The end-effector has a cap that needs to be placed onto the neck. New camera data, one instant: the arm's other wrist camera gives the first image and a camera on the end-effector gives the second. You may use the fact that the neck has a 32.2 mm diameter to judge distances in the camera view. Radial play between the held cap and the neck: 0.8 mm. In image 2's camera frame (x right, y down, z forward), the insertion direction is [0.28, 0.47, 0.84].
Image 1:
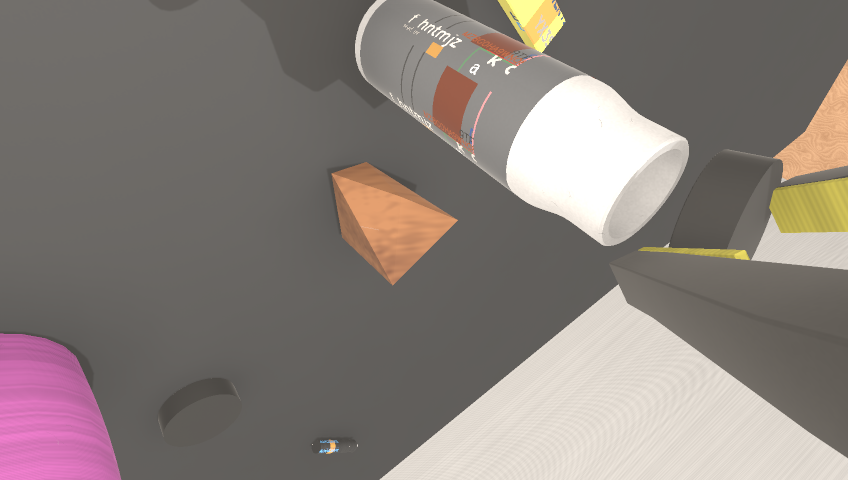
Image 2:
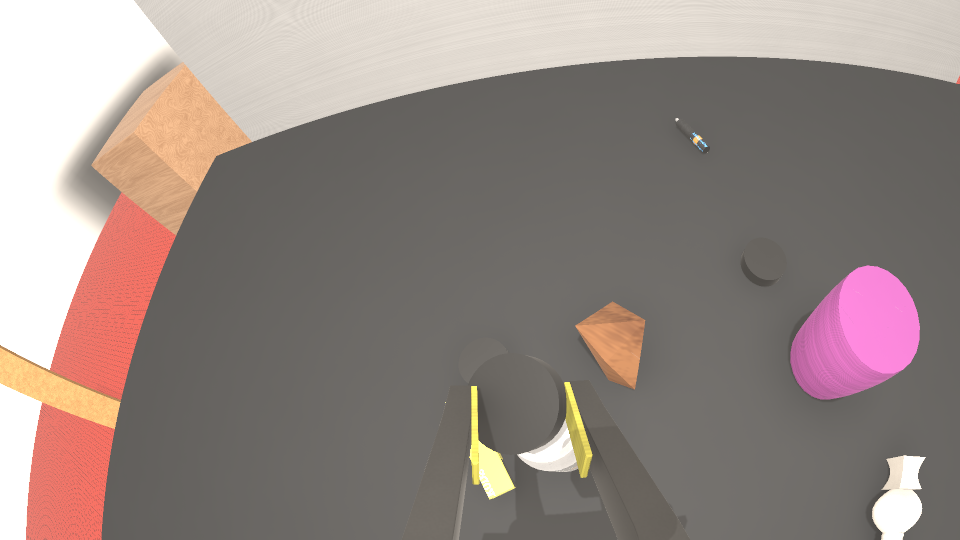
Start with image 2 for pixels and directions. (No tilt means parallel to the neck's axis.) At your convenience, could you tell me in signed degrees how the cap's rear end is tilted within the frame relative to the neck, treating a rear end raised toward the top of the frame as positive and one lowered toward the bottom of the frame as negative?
-10°
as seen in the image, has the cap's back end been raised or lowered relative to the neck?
it's been lowered.
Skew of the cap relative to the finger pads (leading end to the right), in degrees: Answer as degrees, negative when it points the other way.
28
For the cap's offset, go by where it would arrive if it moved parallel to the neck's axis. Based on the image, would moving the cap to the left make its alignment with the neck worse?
Yes
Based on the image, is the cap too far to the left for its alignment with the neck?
Yes
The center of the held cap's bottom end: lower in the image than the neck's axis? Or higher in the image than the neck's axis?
Higher
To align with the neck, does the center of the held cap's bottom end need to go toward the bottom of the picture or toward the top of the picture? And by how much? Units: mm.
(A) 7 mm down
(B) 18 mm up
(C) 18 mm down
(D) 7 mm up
A
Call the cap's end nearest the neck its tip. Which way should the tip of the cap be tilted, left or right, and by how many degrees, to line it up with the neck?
Left, 12 degrees
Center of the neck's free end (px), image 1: (645, 196)
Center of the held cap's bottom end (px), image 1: (698, 222)
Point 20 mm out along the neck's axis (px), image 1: (720, 242)
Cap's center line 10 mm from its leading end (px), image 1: (743, 235)
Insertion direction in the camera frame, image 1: [-0.58, -0.58, 0.58]
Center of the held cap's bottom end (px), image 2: (521, 403)
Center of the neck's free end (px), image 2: (542, 423)
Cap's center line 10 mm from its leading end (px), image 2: (510, 403)
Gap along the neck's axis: 12 mm
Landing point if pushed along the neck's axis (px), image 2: (526, 408)
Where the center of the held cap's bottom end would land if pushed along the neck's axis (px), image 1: (659, 198)
